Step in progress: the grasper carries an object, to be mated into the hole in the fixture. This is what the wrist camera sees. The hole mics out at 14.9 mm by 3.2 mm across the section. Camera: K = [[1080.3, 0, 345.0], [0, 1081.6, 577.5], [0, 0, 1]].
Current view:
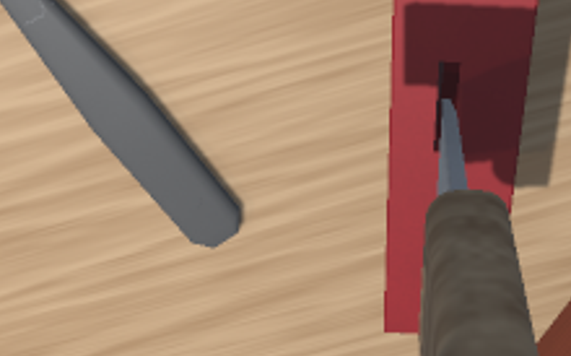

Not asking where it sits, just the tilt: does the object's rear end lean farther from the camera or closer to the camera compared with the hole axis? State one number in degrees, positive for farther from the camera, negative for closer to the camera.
-9
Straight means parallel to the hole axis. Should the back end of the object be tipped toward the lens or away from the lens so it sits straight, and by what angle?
Away from the lens, 9°
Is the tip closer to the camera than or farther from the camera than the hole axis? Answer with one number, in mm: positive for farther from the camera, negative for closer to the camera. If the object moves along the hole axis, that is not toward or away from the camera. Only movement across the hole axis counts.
2
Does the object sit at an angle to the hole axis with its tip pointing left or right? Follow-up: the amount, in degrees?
Left, 5 deg
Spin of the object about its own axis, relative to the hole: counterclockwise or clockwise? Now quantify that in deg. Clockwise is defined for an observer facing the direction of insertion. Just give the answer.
0 deg
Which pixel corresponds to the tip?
x=443, y=137
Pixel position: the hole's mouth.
x=446, y=108
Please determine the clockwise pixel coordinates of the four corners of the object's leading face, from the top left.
x=443, y=98, x=449, y=98, x=444, y=175, x=438, y=175
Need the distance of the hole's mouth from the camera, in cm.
18.6 cm
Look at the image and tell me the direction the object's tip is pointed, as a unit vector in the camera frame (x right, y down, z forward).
[0.02, -0.69, 0.72]
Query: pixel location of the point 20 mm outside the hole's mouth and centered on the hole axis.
x=438, y=179
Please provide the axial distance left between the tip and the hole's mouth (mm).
5 mm
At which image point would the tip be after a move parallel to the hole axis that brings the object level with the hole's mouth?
x=445, y=122
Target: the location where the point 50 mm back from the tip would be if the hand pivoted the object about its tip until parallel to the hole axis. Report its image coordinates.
x=420, y=345
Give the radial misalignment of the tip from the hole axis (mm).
2 mm
